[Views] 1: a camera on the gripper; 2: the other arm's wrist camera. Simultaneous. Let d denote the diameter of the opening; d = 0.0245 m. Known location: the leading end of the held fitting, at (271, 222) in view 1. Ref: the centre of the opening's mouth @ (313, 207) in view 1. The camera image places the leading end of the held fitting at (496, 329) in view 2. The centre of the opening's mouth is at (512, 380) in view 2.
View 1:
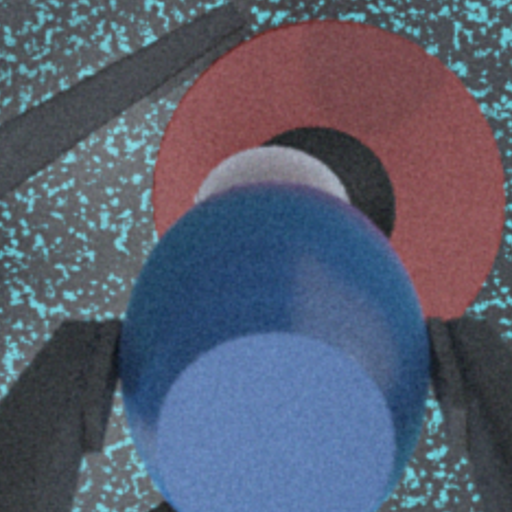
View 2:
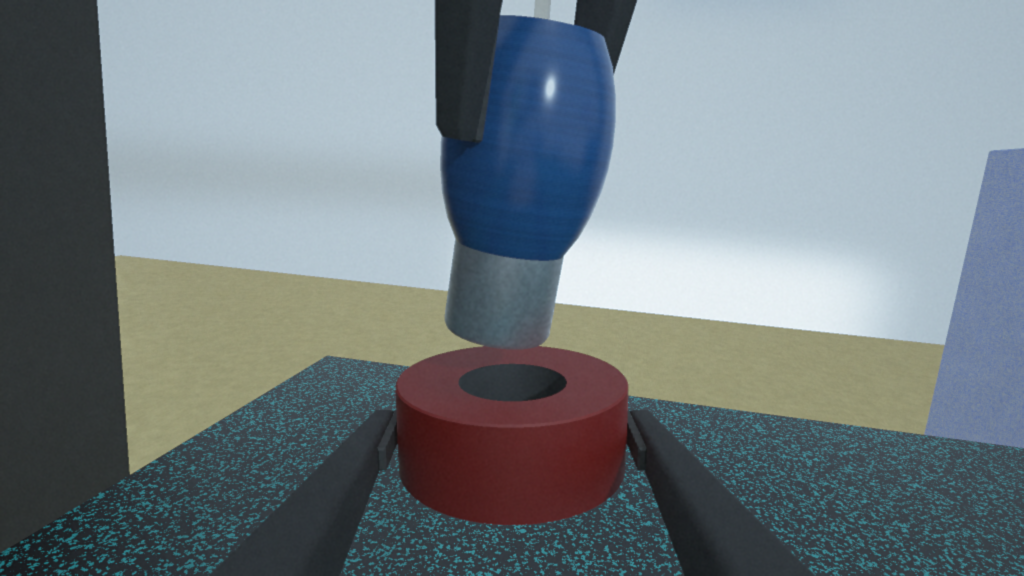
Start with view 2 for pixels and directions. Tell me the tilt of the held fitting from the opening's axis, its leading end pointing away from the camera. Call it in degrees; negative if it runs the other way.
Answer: 5
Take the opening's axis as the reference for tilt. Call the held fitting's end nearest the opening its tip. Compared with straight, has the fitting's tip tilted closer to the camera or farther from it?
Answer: Farther from the camera.
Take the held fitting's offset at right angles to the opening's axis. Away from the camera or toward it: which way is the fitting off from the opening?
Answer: toward
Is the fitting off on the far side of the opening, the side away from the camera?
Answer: No
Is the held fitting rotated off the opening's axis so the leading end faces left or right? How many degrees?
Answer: 9° left
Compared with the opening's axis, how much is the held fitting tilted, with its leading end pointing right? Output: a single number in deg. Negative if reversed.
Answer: -9
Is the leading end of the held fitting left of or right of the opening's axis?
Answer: Left
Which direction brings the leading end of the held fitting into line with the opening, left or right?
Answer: Right
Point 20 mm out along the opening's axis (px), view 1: (315, 232)
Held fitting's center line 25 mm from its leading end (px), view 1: (272, 295)
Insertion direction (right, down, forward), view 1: [0.07, 0.00, 1.00]
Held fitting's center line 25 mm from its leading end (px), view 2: (515, 213)
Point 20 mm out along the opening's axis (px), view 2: (512, 294)
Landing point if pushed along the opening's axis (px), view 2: (496, 388)
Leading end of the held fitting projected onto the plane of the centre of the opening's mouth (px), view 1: (273, 207)
